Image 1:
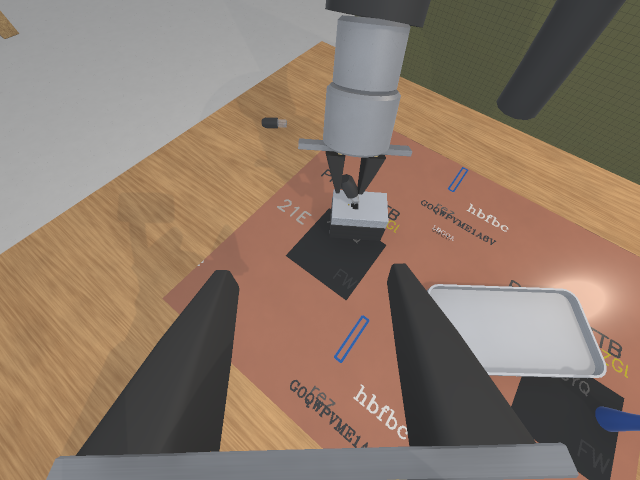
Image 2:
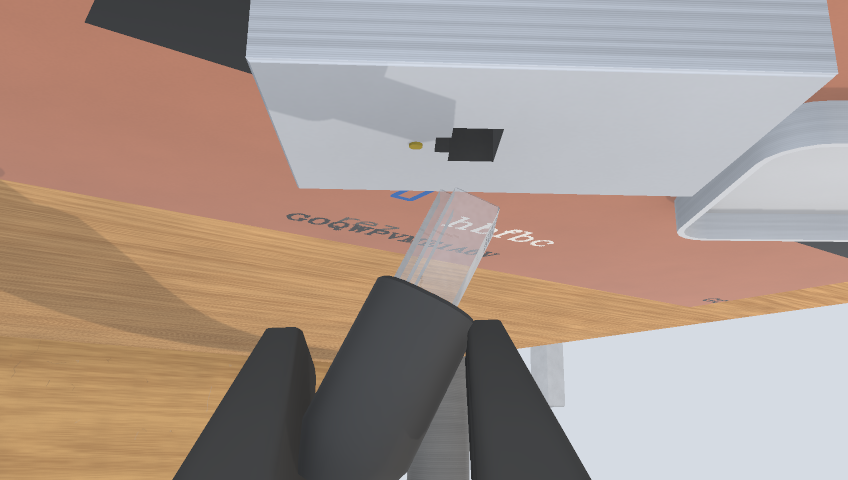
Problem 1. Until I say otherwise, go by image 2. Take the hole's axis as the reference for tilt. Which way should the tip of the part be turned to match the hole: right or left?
Left

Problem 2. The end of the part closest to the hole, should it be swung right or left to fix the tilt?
It should be swung left.

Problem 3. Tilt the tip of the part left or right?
Left

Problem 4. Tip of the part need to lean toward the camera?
Yes

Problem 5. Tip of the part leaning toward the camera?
No

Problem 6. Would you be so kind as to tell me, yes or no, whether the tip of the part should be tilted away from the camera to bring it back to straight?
No

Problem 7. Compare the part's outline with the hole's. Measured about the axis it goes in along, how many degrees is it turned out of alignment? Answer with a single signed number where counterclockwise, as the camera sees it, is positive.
+3 degrees

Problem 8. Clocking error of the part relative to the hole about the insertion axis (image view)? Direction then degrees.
CCW 3 deg

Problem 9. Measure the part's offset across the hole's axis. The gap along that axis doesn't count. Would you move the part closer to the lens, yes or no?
No

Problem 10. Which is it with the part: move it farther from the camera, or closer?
Move it farther from the camera, 0.8 mm.

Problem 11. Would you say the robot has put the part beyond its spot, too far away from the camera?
No
